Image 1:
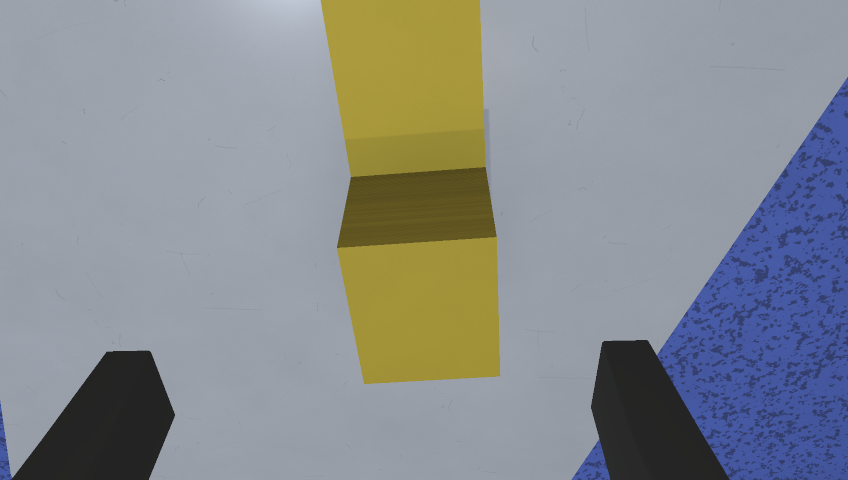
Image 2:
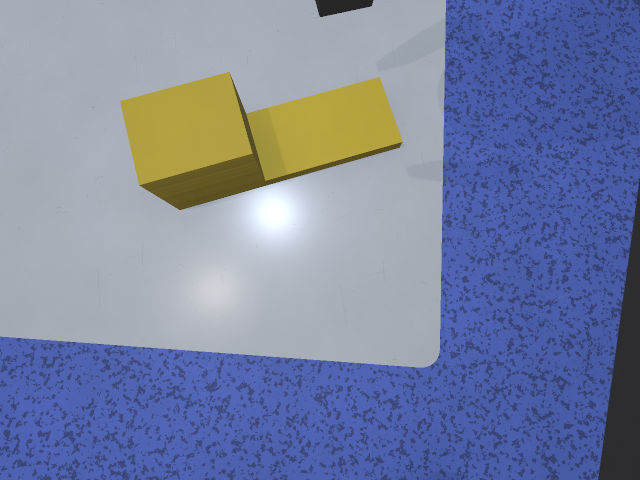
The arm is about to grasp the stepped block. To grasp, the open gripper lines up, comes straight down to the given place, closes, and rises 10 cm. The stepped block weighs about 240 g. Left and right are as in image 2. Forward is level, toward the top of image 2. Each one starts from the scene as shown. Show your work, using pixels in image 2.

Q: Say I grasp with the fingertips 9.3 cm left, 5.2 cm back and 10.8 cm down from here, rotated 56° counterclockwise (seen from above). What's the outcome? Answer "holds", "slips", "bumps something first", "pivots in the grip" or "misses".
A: Open fingertips: (101, 158) and (210, 198)
Their height above the table: 5.4 cm
Way in: clear.
The fingers overlap it by 0.5 cm from their tips.
They meet a corner or a slope.
That's too steep for friction to hold.
Answer: slips

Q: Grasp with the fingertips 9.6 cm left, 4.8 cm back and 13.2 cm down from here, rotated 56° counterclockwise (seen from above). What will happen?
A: Open fingertips: (120, 166) and (217, 202)
Their height above the table: 3.0 cm
Way in: clear.
The fingers overlap it by 2.9 cm from their tips.
They meet a corner or a slope.
That's too steep for friction to hold.
Answer: It slips out as the fingers close.

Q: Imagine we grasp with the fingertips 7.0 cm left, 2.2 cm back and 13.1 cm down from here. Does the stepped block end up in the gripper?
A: Open fingertips: (200, 98) and (219, 195)
Their height above the table: 3.1 cm
Way in: clear.
The fingers overlap it by 2.8 cm from their tips.
Width at the pads: 5.3 cm
Once gripped, the pads press on it head-on.
Weight: about 240 g
Center of mass: (230, 144), 1.2 cm horizontally from the middle of where it's gripped
The pads can hold that.
Answer: Yes

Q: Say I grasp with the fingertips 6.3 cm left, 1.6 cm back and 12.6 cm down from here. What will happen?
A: Open fingertips: (209, 86) and (229, 184)
Their height above the table: 3.6 cm
Way in: clear.
The fingers overlap it by 2.3 cm from their tips.
Width at the pads: 5.3 cm
Once gripped, the pads press on it head-on.
Weight: about 240 g
Center of mass: (230, 144), 0.4 cm horizontally from the middle of where it's gripped
The pads can hold that.
Answer: It's held firmly, and lifts cleanly.

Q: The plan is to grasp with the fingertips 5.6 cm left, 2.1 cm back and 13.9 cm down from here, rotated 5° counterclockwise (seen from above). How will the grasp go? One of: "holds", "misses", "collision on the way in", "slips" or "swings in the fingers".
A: Open fingertips: (219, 104) and (247, 195)
Their height above the table: 2.3 cm
Way in: clear.
The fingers overlap it by 3.6 cm from their tips.
Width at the pads: 5.3 cm
Once gripped, the pads press on it head-on.
Weight: about 240 g
Center of mass: (230, 144), 0.1 cm horizontally from the middle of where it's gripped
The pads can hold that.
Answer: holds
